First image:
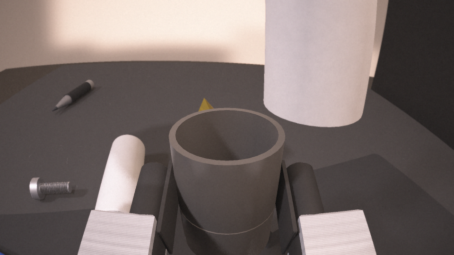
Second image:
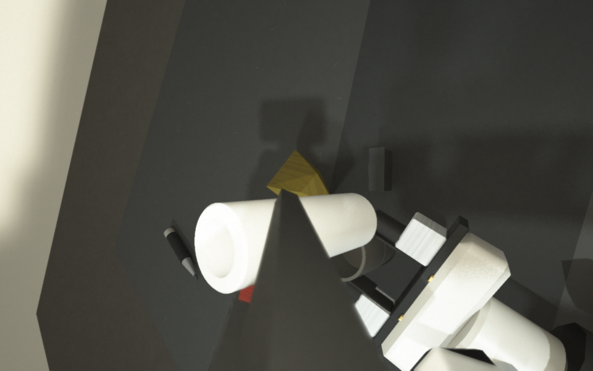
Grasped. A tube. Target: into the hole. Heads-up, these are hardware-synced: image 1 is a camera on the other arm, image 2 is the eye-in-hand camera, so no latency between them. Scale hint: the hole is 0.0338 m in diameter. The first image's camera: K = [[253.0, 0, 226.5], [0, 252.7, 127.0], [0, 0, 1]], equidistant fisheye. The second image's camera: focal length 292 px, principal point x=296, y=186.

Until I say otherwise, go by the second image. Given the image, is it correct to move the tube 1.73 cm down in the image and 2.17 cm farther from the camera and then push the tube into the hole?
Yes. It's already straight, so go ahead.
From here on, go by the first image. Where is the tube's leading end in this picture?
x=313, y=103
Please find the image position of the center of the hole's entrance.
x=227, y=130
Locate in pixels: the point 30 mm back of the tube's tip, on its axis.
x=320, y=8
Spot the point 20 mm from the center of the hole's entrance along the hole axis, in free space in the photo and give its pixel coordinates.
x=227, y=71
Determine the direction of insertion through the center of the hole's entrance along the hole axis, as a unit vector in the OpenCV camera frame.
[0.00, 0.88, 0.47]
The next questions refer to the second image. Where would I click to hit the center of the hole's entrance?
x=339, y=252
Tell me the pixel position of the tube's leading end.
x=351, y=219
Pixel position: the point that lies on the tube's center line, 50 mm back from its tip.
x=296, y=231
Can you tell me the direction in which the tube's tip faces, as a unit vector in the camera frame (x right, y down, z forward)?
[0.66, -0.02, 0.75]
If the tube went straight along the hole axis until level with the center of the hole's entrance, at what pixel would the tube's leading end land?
x=360, y=218
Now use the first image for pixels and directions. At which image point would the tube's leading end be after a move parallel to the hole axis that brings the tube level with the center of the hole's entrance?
x=309, y=131
